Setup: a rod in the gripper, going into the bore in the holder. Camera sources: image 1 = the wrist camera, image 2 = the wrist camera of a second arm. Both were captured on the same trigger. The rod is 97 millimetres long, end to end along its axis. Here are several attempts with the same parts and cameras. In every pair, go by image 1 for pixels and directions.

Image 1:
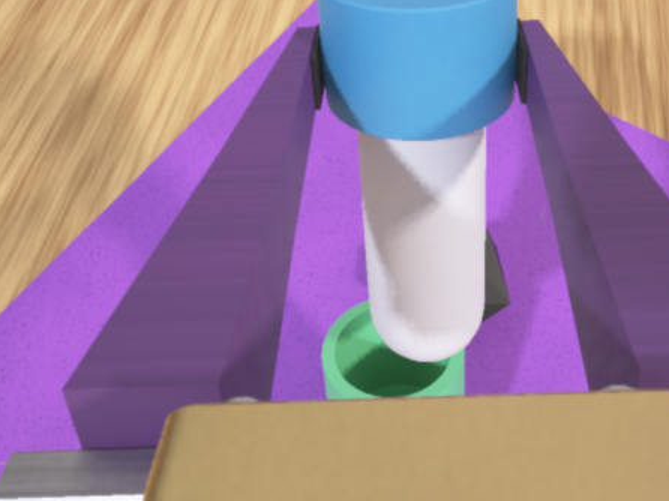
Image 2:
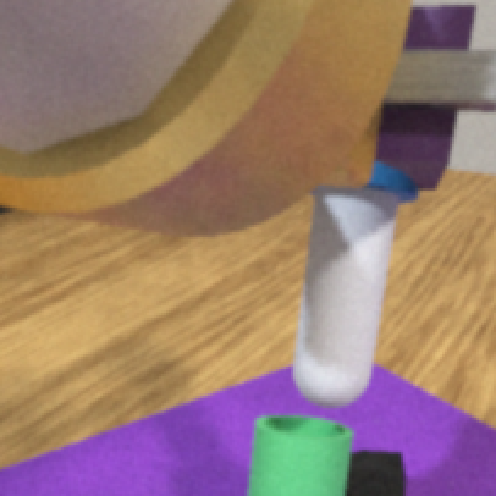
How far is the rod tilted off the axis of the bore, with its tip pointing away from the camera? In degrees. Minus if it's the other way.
-2.0

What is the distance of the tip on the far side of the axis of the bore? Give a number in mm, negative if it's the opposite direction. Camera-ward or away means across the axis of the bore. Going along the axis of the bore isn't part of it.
-8
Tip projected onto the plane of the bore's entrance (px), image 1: [428, 371]
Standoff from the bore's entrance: 10 mm

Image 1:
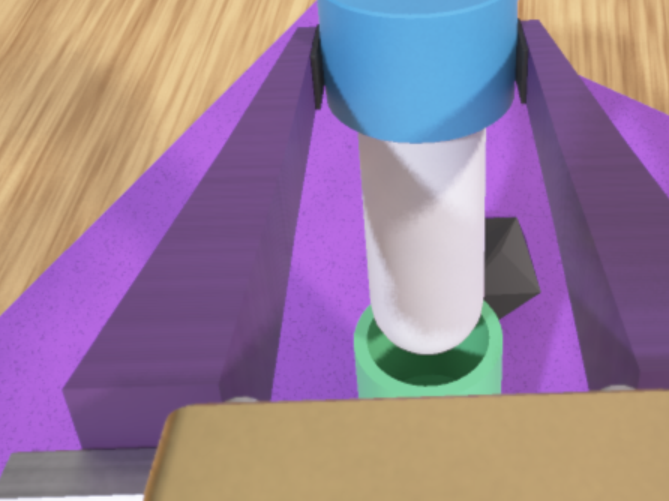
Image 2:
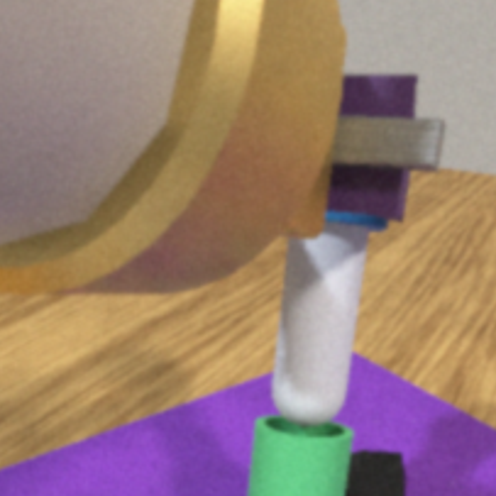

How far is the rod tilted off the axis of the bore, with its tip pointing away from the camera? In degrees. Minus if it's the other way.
0.0

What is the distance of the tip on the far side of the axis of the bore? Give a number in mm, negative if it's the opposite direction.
0
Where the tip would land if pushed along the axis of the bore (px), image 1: [428, 335]
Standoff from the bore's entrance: 1 mm

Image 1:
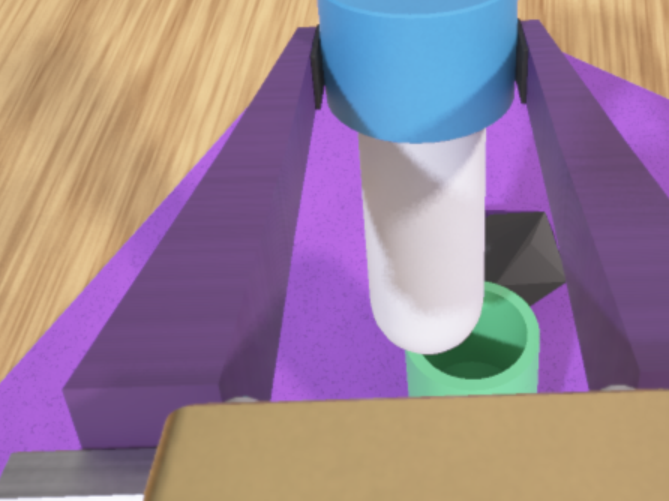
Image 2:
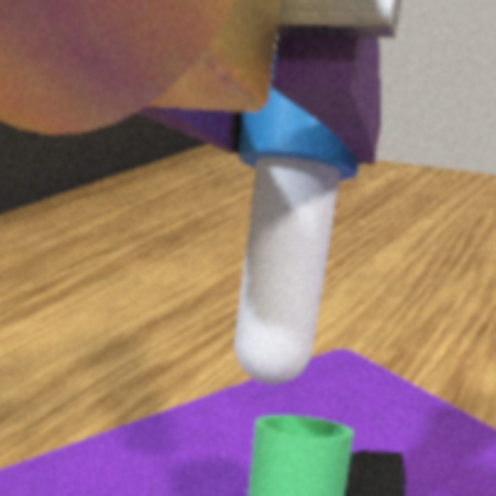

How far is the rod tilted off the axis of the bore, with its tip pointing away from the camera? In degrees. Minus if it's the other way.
-2.9

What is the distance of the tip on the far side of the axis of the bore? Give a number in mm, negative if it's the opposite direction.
-14
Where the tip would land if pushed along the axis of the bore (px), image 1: [430, 376]
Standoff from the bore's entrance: 16 mm

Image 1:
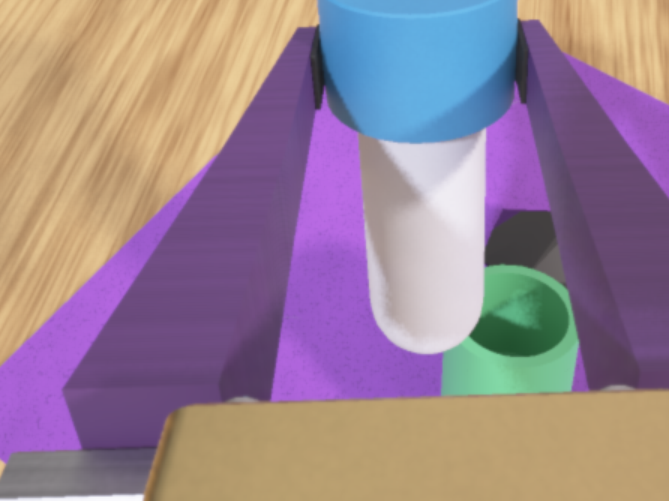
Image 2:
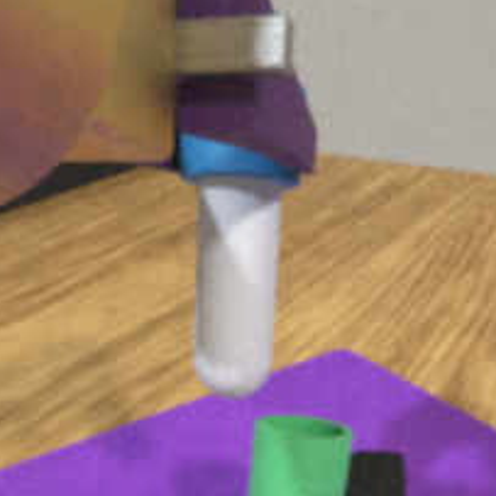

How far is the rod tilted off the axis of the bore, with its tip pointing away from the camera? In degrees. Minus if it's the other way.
0.3

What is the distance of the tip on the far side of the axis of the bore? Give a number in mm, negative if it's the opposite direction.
-20
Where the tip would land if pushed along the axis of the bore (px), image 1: [426, 361]
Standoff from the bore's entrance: 10 mm

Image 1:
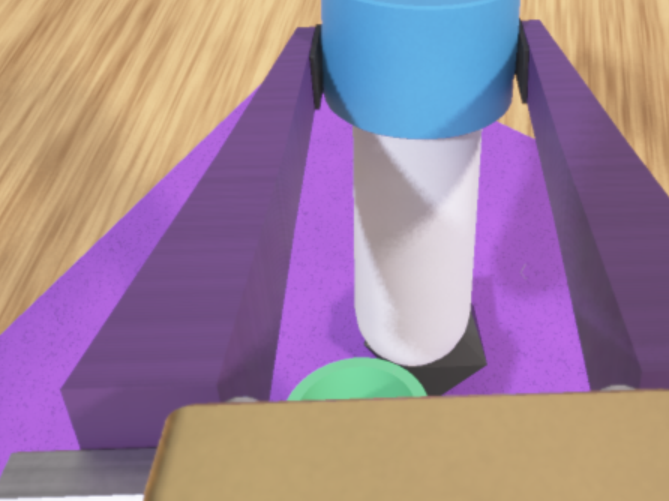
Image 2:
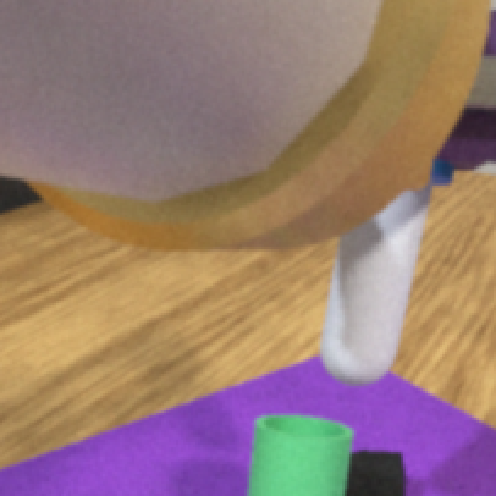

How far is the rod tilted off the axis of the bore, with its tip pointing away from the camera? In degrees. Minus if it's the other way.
0.7

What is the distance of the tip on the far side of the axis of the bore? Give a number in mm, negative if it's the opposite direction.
3
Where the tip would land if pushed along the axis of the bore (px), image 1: [413, 399]
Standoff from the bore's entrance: 18 mm

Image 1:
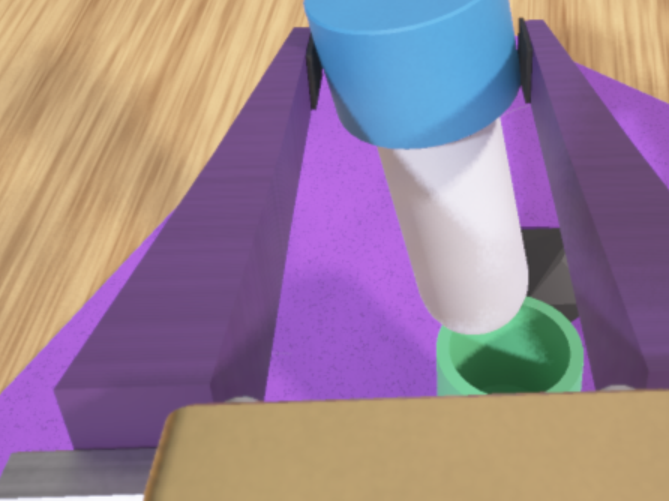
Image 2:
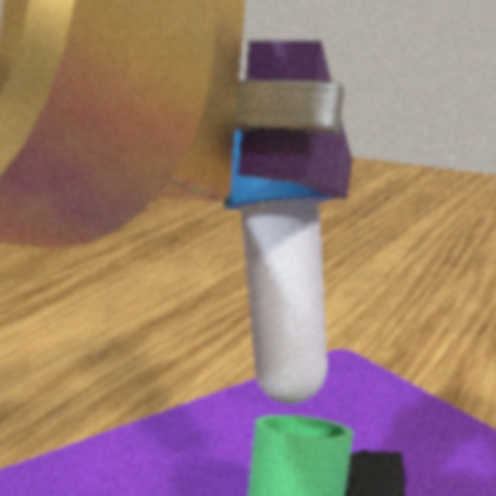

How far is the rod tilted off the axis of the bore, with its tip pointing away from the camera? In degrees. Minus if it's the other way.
5.1

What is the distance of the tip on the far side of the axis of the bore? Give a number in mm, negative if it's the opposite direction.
4
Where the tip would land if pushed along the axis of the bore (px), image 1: [480, 332]
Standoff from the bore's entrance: 7 mm
